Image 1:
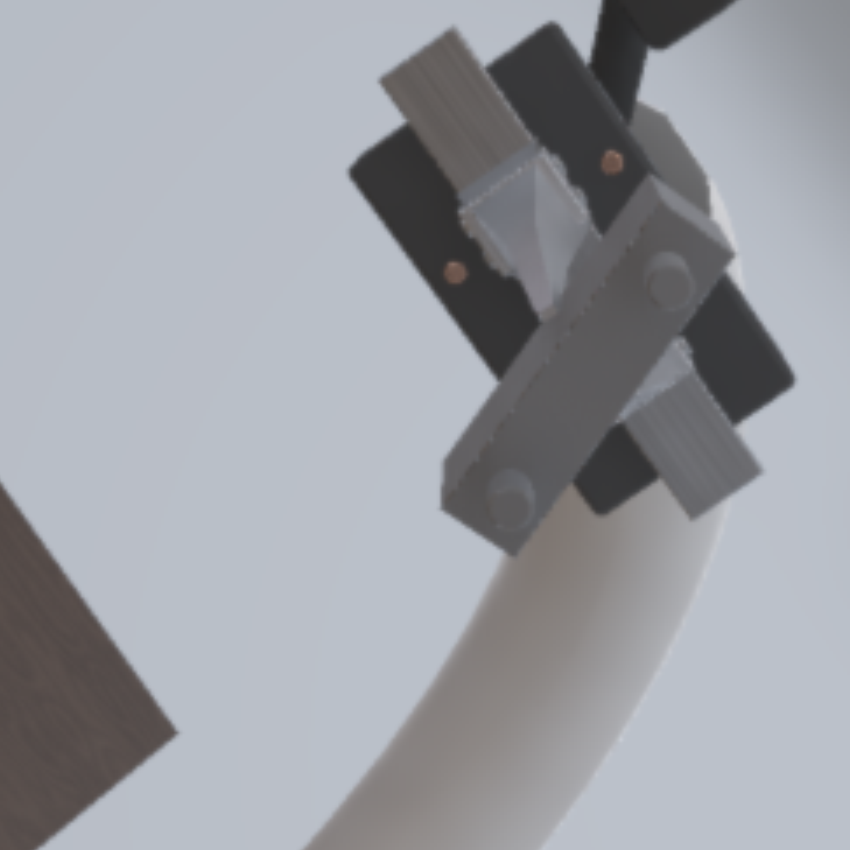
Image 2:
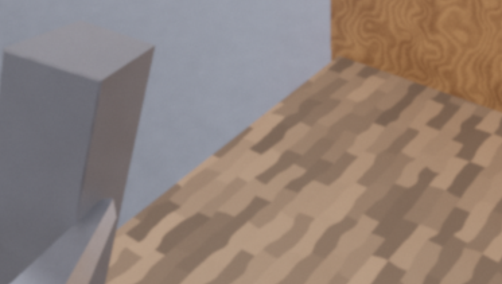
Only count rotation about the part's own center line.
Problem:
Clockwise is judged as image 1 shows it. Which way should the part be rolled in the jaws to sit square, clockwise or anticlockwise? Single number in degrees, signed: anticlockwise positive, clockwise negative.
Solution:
-19
